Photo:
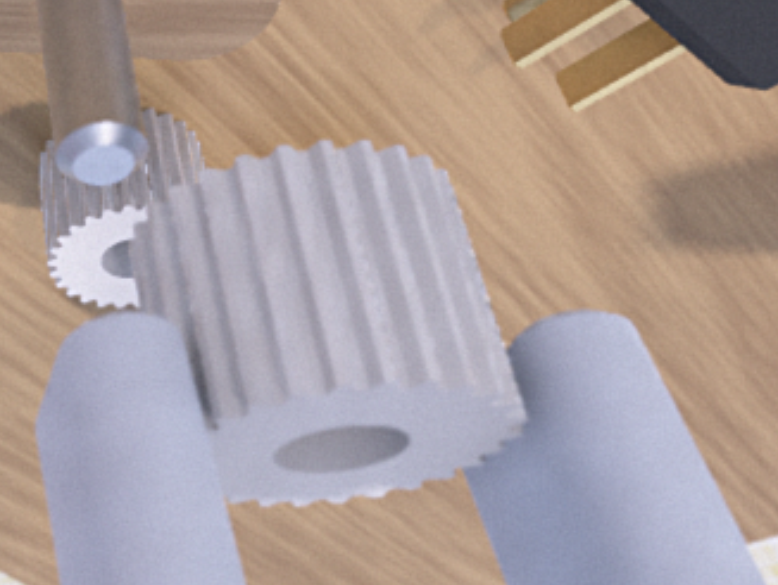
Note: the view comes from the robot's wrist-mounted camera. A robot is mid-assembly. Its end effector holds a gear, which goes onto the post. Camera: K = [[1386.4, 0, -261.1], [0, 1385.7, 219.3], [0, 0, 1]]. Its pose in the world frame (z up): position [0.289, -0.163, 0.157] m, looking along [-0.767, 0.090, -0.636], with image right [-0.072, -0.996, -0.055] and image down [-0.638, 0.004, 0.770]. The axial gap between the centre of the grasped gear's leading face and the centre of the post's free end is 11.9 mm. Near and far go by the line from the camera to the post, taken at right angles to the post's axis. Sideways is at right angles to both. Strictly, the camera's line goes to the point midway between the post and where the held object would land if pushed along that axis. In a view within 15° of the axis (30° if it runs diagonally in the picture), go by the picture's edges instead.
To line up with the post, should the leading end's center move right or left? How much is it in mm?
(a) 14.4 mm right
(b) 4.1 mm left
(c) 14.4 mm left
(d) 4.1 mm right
c
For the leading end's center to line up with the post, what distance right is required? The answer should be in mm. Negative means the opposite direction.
-14.4
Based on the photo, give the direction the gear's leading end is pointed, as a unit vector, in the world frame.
[0.15, 0.05, -0.99]
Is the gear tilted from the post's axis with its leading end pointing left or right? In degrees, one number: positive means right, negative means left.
0
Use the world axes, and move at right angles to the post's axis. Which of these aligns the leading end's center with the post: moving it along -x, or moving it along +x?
-x
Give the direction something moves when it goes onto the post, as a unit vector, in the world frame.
[0.00, 0.00, -1.00]
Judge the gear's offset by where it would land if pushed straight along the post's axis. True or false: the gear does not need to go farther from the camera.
False
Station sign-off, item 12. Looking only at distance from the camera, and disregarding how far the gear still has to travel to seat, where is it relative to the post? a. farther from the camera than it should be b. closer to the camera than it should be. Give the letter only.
b
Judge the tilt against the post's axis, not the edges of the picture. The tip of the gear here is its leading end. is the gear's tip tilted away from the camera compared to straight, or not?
no
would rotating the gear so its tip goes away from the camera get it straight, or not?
yes
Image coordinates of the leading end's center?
(285, 225)
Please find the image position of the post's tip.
(103, 165)
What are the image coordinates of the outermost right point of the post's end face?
(134, 159)
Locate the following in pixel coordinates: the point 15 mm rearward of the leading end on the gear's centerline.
(325, 386)
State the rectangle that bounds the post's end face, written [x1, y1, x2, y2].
[72, 145, 134, 185]
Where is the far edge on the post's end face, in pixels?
(108, 184)
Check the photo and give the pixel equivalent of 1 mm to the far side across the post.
6.9
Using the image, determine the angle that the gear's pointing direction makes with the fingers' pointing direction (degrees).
9
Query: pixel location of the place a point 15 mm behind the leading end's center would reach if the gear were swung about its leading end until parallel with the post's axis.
(322, 372)
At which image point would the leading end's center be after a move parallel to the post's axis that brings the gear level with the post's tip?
(260, 125)
